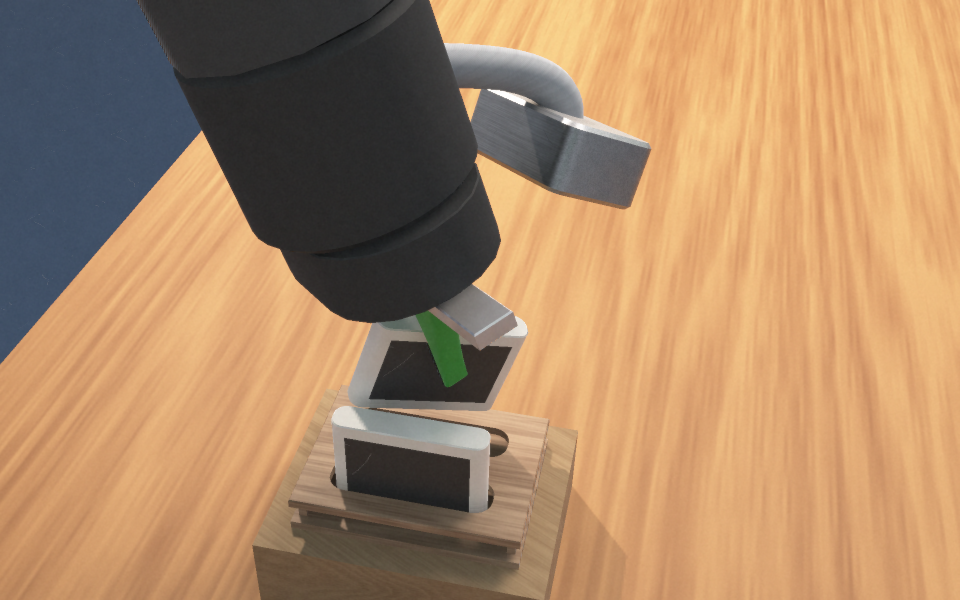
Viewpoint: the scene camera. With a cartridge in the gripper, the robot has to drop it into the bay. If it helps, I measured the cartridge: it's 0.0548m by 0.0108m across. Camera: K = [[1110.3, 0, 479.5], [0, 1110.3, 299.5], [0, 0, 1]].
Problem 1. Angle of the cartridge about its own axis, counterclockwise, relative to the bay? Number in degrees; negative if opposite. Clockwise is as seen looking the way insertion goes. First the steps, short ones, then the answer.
Across its leading end, its midline runs from x=349, y=396 to x=489, y=401
Matched to the bay, that would run from x=351, y=370 to x=489, y=426
So it's rolled about 27° counterclockwise
=> 27

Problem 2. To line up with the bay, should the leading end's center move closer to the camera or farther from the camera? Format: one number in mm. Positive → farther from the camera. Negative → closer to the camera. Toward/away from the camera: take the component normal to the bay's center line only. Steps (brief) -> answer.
Leading end at x=421, y=398, bay at x=430, y=431
Gap along the axis ≈ 19.2 mm
Pushed straight in, it lands at x=421, y=436
Its miss has a component of 4.3 px closer to the camera
Scale that way ≈ 1.92 px/mm
Offset = 4.3 / 1.92 = 2.2 mm
=> 2.2

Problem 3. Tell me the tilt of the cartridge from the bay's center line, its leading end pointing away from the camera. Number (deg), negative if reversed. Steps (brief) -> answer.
Leading end at x=421, y=398
10 mm back along its center line: x=429, y=380
If it were straight, that would be at x=420, y=378
The difference has a component of 1.4 px closer to the camera
At about 1.9 px/mm, that's 1.4 / 1.9 = 0.7 mm
Its top leans asin(0.7 / 10) = 4° that way, so its leading end points farther from the camera
=> 4

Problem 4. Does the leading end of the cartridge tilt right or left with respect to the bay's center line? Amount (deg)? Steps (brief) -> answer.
Leading end at x=421, y=398
10 mm back along its center line: x=429, y=380
If it were straight, that would be at x=420, y=378
The difference has a component of 8.2 px right
At about 2.82 px/mm, that's 8.2 / 2.82 = 2.9 mm
Its top leans asin(2.9 / 10) = 17° that way, so its leading end points left
=> 17° left

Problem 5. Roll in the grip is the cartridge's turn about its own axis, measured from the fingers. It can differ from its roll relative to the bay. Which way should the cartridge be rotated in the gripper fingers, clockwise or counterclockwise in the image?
Counterclockwise

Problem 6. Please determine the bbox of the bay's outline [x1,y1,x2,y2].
[352, 408, 508, 456]

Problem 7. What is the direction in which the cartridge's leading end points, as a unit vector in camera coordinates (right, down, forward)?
[-0.32, 0.71, 0.63]

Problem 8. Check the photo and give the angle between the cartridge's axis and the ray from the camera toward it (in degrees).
45
